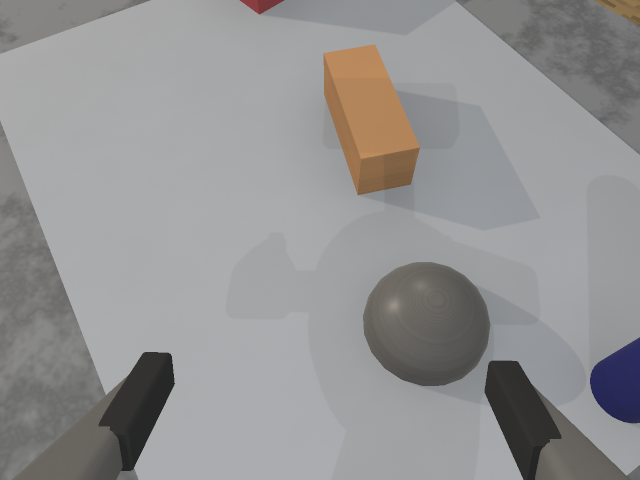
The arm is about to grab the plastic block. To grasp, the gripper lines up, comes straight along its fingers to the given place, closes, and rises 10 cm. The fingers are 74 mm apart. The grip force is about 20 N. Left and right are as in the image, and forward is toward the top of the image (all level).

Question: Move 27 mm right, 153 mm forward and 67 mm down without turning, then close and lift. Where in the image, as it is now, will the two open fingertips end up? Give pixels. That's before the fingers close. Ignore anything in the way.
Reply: (306, 104) and (453, 106)

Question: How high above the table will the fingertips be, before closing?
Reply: 38 mm

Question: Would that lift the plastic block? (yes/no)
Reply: no
